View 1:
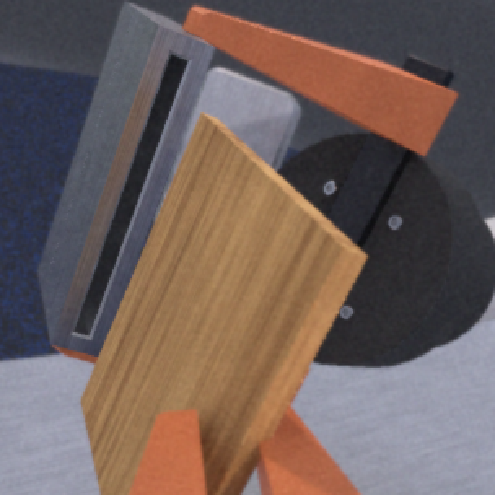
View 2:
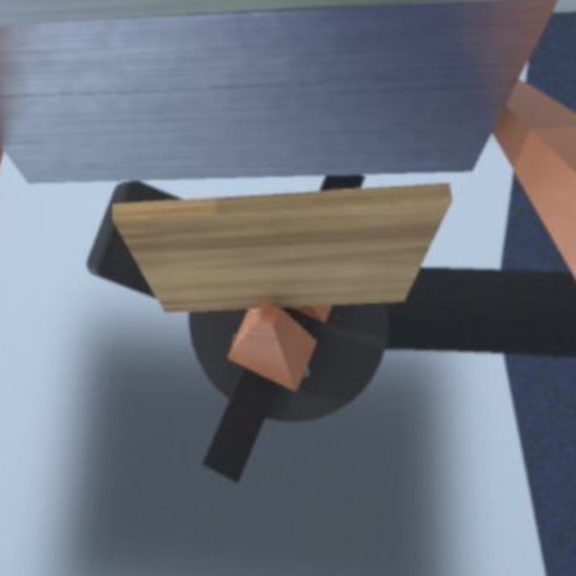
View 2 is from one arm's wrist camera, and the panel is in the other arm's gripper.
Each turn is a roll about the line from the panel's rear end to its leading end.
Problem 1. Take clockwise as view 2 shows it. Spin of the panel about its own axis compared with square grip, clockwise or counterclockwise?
Counterclockwise
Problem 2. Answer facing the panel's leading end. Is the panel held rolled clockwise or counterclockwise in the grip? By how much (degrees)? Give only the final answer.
Counterclockwise, 28 deg
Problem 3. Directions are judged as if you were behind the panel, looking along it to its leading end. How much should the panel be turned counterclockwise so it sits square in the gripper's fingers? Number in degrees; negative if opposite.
28
